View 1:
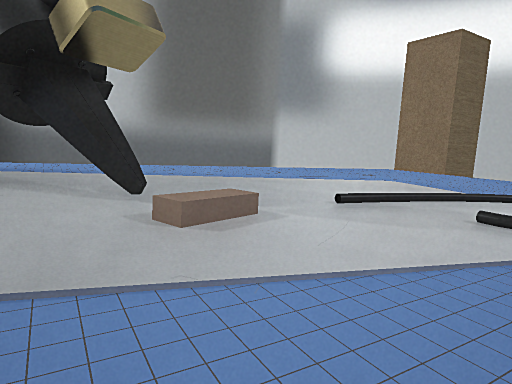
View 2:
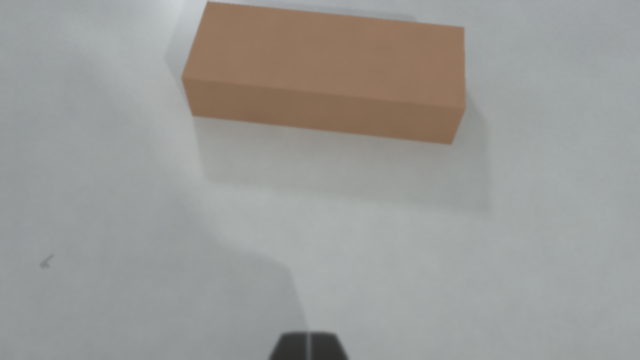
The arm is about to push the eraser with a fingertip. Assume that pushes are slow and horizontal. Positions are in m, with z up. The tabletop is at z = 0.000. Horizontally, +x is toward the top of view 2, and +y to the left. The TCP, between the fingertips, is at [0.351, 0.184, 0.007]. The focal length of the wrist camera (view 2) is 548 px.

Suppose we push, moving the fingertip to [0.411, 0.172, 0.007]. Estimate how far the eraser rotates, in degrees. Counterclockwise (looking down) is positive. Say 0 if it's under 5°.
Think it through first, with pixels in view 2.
The push goes from [308, 349] to [375, 46].
In view 2, it goes mostly up.
The center of mass is at [327, 71].
The push's line passes right of the center of mass.
Pushing up, right of the center of mass, turns it counterclockwise.
Answer: 35

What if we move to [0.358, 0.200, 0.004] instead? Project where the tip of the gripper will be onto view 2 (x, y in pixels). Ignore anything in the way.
[208, 310]
